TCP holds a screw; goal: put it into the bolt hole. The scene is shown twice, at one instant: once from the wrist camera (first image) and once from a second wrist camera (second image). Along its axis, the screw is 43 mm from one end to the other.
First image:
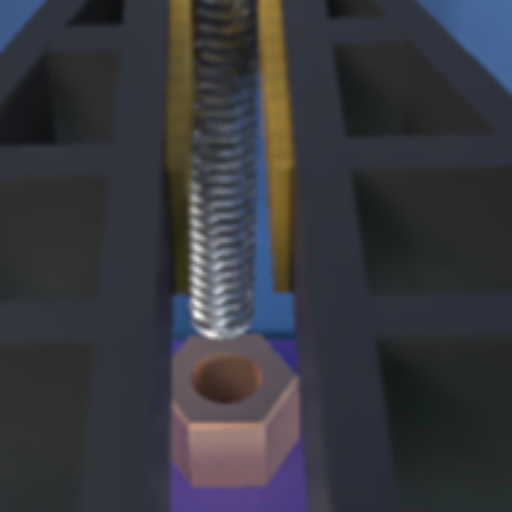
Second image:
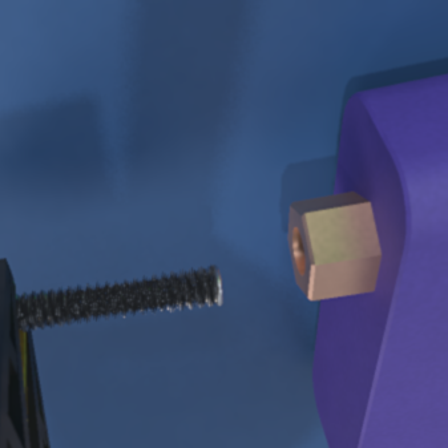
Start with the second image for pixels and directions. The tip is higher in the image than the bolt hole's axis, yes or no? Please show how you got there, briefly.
Tip at (219, 284), bolt hole at (298, 251)
Gap along the axis ≈ 11.3 mm
Pushed straight in, it lands at (305, 270)
Its miss has a component of 20.4 px down in the image
Scale that way ≈ 7.31 px/mm
Offset = 20.4 / 7.31 = 2.8 mm
Final answer: No

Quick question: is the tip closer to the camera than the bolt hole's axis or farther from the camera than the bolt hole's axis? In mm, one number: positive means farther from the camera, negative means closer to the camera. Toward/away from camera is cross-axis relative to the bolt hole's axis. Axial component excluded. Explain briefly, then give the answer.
The second image: tip at (219, 284), bolt hole at (298, 251)
The first image: tip at (221, 318), bolt hole at (225, 377)
Let g be the gap along the axis, d the offset away from the second image's camera, and s the offset downward in the second image
s ≈ 2.8 mm
In the second image it looks 10.6 mm out along the axis: 0.98 g + 0.19 d = 10.6
In the first image it looks -0.2 mm across the axis (right is positive): -0.74 d - 0.67 s = -0.2
Solving: g = 11.3 mm, d = -2.3 mm
Final answer: -2.3

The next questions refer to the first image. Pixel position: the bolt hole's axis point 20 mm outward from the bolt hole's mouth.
(220, 217)

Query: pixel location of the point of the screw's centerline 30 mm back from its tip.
(221, 36)

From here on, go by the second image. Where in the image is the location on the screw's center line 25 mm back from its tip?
(41, 309)

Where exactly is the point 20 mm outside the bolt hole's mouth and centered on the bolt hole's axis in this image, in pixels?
(152, 275)

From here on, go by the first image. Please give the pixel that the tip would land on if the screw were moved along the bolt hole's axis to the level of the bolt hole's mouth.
(224, 405)
